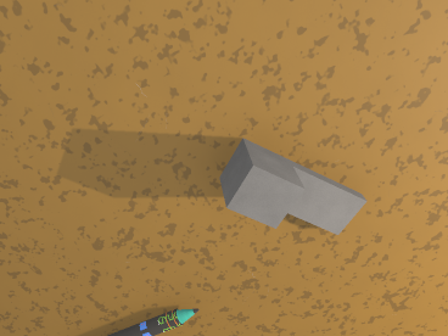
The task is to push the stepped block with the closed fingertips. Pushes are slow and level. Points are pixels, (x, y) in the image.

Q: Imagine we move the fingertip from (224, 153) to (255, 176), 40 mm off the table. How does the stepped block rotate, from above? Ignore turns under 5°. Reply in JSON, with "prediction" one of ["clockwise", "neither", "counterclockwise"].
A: {"prediction": "neither"}
